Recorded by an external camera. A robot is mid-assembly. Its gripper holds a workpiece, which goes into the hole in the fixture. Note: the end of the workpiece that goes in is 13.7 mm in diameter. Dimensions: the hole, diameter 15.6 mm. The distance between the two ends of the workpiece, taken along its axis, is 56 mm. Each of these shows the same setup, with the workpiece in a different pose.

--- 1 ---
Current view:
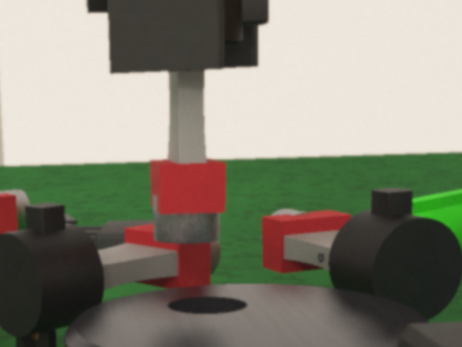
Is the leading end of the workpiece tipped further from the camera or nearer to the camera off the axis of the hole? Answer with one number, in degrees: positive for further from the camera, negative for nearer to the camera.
-2
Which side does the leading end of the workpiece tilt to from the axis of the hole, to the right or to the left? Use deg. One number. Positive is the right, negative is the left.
-1

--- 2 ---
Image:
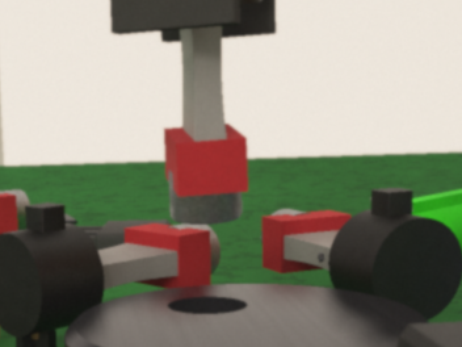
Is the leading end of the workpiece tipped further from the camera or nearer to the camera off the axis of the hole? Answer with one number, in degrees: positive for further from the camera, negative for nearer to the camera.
5
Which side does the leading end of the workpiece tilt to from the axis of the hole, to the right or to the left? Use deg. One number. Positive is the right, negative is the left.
1

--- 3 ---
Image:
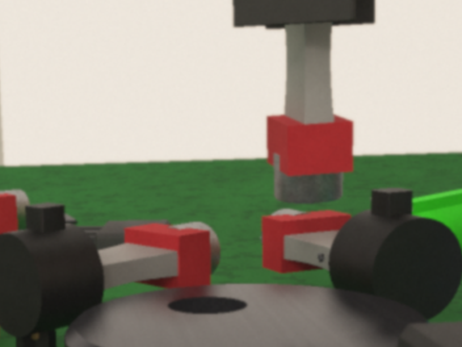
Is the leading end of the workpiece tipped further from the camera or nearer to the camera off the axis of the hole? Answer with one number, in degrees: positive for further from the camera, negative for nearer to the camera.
4
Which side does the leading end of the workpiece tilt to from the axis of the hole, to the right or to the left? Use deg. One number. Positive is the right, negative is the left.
1

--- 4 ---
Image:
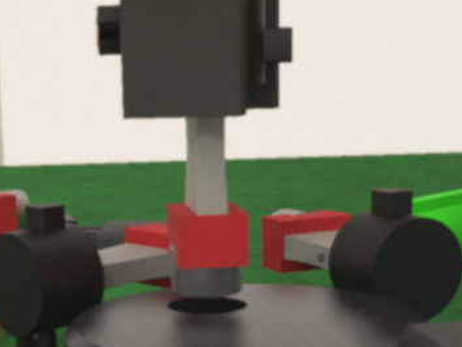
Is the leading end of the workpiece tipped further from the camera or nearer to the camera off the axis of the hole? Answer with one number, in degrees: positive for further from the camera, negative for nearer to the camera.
0
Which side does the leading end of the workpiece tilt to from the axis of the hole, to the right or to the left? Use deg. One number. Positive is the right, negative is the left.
0

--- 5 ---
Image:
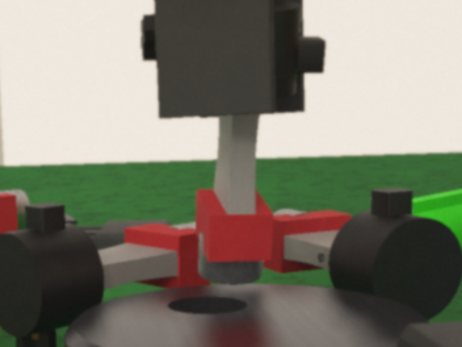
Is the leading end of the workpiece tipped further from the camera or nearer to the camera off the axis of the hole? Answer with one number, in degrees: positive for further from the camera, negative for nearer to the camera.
9
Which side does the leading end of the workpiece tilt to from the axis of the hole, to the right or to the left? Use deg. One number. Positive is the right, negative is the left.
-3

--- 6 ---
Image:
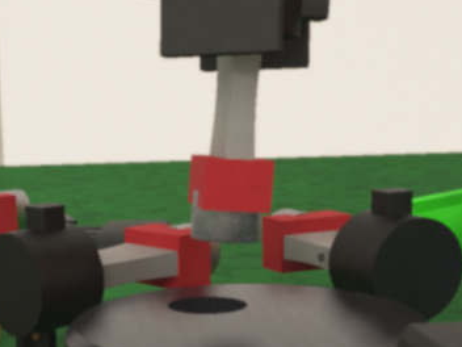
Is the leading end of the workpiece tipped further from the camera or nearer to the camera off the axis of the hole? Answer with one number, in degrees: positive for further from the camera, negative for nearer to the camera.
-3
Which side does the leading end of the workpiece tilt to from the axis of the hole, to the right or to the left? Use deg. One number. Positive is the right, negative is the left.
-5

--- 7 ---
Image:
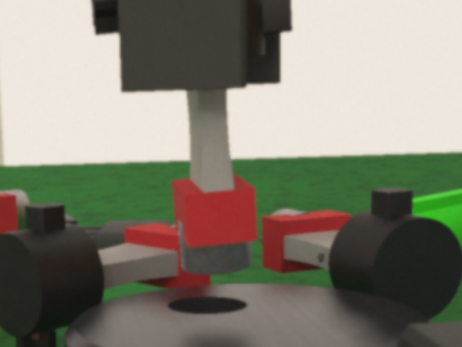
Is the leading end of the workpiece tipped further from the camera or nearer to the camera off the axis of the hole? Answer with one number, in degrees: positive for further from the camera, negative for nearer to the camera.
3
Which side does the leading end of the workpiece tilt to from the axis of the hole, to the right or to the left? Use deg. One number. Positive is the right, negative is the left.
3

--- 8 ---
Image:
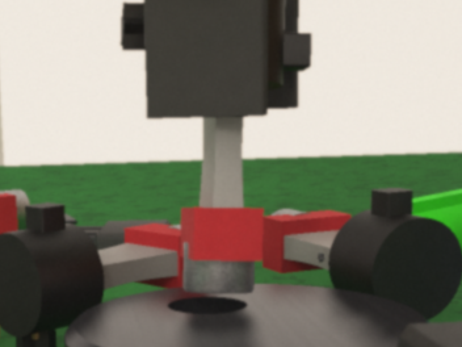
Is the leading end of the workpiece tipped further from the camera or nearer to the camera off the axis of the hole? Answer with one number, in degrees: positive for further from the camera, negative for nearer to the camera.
-8
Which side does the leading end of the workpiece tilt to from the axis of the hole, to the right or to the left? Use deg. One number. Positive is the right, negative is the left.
-2
